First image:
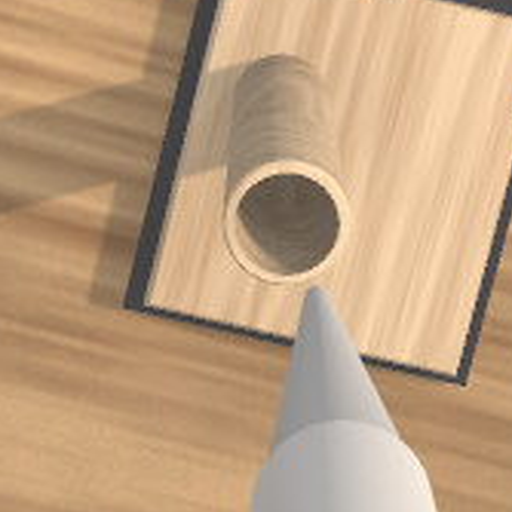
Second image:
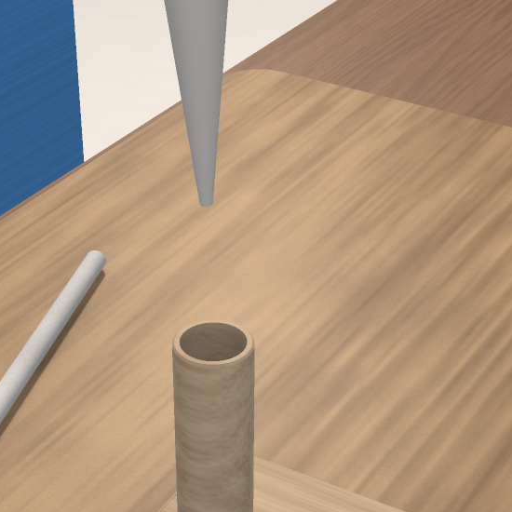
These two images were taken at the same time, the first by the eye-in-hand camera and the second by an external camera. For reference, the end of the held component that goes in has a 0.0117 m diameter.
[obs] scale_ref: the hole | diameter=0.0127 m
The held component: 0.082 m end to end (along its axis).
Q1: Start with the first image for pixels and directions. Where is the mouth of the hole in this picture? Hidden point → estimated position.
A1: (286, 224)
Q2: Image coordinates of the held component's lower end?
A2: (316, 296)
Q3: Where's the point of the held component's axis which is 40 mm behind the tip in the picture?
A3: (338, 480)
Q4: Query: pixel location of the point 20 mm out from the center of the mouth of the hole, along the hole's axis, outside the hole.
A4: (289, 285)
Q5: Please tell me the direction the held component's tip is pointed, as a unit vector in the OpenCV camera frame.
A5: [-0.04, -0.07, 1.00]
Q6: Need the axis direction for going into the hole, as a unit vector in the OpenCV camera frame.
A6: [-0.03, -0.11, 0.99]
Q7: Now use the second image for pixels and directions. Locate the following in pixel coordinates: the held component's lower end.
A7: (206, 203)
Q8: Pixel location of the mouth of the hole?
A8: (213, 341)
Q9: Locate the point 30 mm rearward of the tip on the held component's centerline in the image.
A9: (198, 43)
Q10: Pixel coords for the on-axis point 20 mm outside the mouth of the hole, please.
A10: (212, 249)
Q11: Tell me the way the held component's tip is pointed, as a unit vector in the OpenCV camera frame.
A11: [0.04, 0.85, 0.52]
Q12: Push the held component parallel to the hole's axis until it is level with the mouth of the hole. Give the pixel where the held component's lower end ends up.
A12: (208, 332)
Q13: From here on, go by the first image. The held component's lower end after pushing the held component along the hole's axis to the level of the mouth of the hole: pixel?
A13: (308, 209)
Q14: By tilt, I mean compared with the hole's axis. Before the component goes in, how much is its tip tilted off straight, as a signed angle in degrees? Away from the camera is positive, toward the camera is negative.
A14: +2°
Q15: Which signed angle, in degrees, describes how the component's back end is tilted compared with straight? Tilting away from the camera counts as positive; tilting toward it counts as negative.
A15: -2°
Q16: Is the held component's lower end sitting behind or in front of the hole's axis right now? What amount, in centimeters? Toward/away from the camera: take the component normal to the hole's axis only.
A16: In front, 0.2 cm
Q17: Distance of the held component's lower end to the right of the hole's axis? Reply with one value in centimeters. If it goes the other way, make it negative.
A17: 0.3
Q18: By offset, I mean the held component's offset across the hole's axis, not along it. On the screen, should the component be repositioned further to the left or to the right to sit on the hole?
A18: It should be repositioned further to the left.
